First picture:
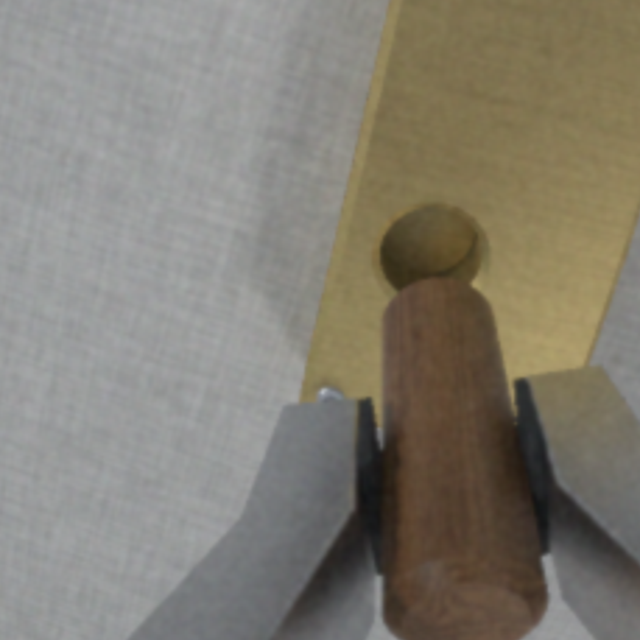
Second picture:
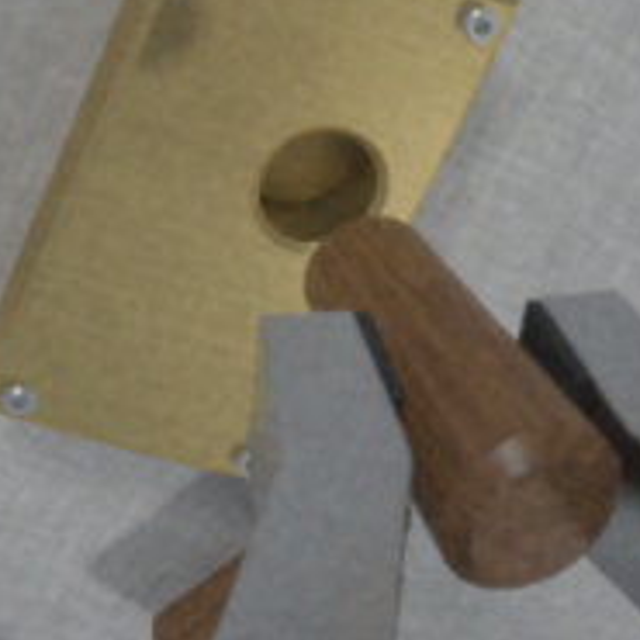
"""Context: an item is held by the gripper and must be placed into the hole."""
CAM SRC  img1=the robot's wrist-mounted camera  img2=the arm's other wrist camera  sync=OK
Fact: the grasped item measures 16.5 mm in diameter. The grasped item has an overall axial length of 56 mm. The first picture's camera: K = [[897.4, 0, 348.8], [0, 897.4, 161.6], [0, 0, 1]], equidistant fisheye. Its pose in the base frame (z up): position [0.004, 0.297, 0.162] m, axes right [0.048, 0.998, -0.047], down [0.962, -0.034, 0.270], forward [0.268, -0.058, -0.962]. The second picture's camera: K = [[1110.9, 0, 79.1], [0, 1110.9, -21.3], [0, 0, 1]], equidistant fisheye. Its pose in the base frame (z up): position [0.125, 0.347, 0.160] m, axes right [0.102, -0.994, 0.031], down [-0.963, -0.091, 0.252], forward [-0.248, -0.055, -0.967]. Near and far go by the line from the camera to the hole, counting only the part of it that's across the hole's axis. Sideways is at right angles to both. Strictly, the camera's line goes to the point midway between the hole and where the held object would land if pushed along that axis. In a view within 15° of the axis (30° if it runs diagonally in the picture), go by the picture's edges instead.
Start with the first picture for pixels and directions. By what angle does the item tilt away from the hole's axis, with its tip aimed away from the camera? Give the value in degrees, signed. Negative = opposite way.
-7
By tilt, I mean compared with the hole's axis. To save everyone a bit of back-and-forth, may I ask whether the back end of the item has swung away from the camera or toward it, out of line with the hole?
Away
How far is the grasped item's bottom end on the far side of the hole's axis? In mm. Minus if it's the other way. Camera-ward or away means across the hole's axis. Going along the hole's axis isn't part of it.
0.1
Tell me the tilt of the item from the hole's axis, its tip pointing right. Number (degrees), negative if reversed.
0
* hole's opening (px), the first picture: (431, 258)
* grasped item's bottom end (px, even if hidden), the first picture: (437, 319)
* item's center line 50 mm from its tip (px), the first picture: (463, 582)
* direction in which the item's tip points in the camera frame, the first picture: [0.03, -0.39, 0.92]
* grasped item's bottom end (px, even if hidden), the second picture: (364, 272)
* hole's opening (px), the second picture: (321, 192)
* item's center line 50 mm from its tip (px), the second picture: (517, 489)
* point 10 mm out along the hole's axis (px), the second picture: (338, 224)
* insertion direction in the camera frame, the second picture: [-0.03, -0.25, 0.97]
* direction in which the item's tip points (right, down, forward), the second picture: [-0.03, -0.13, 0.99]
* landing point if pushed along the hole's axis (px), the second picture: (321, 191)
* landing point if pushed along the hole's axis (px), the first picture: (431, 259)
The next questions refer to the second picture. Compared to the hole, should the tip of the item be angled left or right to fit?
Right.
